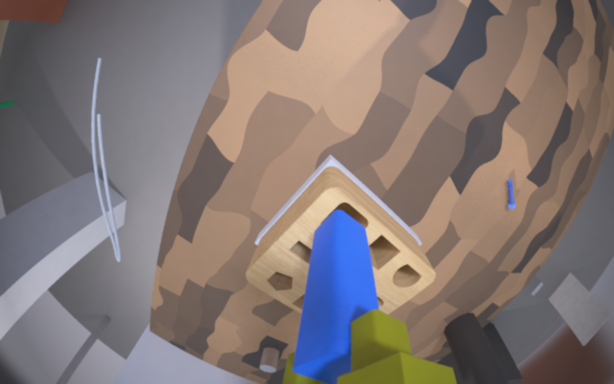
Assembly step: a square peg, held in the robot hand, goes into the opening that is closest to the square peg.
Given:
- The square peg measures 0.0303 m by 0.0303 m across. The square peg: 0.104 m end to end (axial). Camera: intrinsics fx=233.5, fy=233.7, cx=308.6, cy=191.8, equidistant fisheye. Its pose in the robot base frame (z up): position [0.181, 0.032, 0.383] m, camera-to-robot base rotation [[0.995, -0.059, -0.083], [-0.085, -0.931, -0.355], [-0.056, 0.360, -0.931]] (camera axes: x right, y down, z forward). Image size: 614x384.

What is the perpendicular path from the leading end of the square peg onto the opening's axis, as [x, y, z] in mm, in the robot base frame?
[4.9, -4.5, 0.0]

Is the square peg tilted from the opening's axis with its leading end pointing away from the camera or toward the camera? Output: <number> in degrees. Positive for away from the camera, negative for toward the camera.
-2.9

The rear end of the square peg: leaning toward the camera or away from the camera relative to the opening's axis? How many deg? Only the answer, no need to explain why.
Away, 2.9°

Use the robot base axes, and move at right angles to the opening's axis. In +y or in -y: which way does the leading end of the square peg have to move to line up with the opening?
-y

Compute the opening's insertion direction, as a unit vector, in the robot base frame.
[0.00, 0.00, -1.00]

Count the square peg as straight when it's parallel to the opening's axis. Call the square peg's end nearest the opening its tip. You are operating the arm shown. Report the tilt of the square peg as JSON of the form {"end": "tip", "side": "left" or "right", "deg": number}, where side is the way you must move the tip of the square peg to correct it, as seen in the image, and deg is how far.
{"end": "tip", "side": "left", "deg": 3.2}

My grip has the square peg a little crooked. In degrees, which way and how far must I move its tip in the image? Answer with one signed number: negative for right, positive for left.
3.2°

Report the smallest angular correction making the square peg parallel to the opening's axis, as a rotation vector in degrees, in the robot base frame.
[-3, 3, 0]

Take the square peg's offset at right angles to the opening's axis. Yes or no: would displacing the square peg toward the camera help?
No

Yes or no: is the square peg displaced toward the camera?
Yes
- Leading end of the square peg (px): (339, 232)
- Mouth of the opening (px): (344, 224)
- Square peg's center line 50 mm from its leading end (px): (340, 281)
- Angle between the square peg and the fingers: 0.0°
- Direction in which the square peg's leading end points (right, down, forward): [0.10, -0.41, 0.90]
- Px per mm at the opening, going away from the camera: 1.1
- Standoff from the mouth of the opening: 1.94 cm
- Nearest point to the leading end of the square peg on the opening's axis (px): (346, 237)
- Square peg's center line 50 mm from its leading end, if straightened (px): (344, 278)
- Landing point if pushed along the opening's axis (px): (338, 220)
